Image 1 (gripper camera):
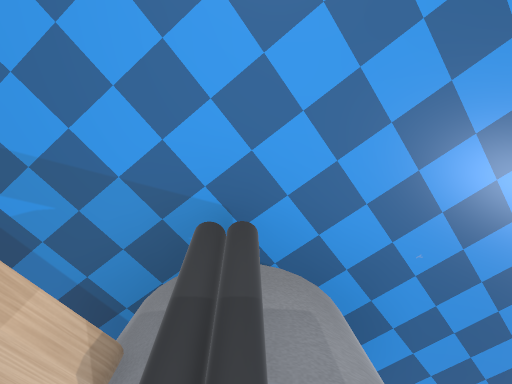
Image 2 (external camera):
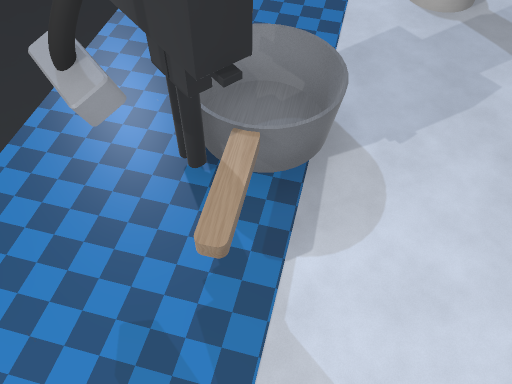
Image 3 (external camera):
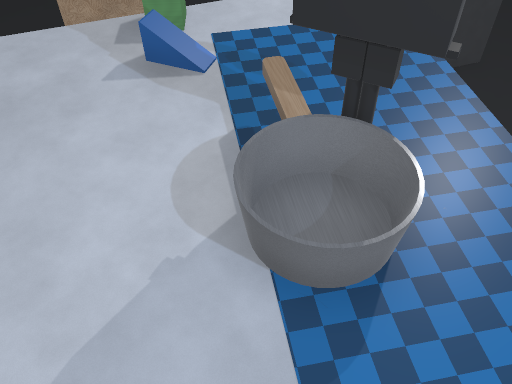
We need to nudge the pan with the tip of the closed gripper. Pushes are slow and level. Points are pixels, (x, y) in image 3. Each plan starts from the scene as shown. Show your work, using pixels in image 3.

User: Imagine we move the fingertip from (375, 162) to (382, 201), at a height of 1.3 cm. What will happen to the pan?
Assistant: Center of mass: (320, 200)
Looking along the push, its line passes 5.2 cm left of the center of mass.
Pushing on the left turns it clockwise.
Answer: It slides, and turns clockwise by about 25° (seen from above).

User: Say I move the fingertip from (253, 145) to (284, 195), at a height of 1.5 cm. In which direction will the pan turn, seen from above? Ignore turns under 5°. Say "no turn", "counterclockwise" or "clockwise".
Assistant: Center of mass: (320, 200)
Looking along the push, its line passes 2.1 cm right of the center of mass.
Pushing on the right turns it counterclockwise.
Answer: counterclockwise

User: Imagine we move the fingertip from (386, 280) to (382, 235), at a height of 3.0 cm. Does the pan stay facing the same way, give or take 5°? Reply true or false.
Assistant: Center of mass: (320, 200)
Looking along the push, its line passes 4.5 cm right of the center of mass.
Pushing on the right turns it counterclockwise.
Answer: false

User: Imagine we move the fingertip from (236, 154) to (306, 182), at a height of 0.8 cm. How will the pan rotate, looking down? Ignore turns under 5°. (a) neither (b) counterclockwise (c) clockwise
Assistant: Center of mass: (320, 200)
Looking along the push, its line passes 2.6 cm left of the center of mass.
Pushing on the left turns it clockwise.
Answer: c

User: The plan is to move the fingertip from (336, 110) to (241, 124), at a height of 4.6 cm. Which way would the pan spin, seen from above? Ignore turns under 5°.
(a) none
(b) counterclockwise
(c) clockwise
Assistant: Center of mass: (320, 200)
Looking along the push, its line passes 8.1 cm right of the center of mass.
Pushing on the right turns it counterclockwise.
Answer: b

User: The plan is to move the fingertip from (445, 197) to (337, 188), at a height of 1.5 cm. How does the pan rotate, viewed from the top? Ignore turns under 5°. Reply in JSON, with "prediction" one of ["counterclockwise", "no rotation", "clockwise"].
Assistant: Center of mass: (320, 200)
Looking along the push, its line passes 2.3 cm right of the center of mass.
Pushing on the right turns it counterclockwise.
Answer: {"prediction": "counterclockwise"}
